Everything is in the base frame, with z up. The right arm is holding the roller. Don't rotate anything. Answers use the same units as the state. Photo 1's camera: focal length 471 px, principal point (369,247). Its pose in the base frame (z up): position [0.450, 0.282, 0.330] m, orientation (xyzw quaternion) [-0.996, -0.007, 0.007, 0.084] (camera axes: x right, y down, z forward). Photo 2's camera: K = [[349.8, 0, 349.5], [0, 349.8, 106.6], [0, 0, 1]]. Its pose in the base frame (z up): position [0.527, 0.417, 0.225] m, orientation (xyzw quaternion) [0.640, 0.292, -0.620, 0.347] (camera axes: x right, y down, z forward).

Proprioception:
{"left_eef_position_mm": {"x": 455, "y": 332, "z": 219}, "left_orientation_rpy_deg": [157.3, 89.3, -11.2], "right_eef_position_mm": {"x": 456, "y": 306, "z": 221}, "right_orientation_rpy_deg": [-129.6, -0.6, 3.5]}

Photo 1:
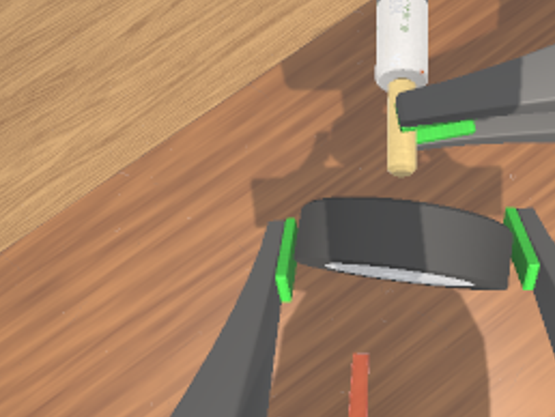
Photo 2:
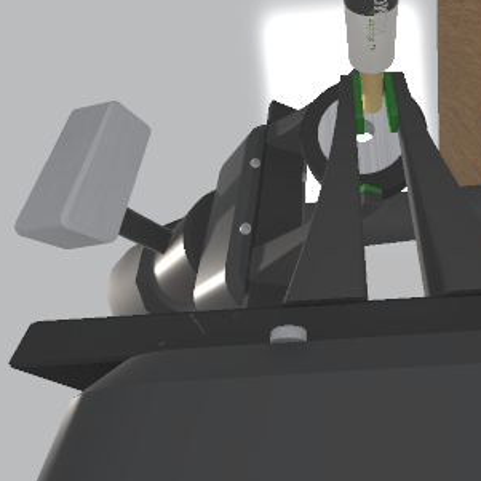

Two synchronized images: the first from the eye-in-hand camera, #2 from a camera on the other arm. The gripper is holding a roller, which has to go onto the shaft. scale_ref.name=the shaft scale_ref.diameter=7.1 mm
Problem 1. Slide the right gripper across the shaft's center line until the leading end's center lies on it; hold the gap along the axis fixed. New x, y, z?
{"x": 455, "y": 306, "z": 217}
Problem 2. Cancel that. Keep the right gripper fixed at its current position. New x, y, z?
{"x": 456, "y": 306, "z": 221}
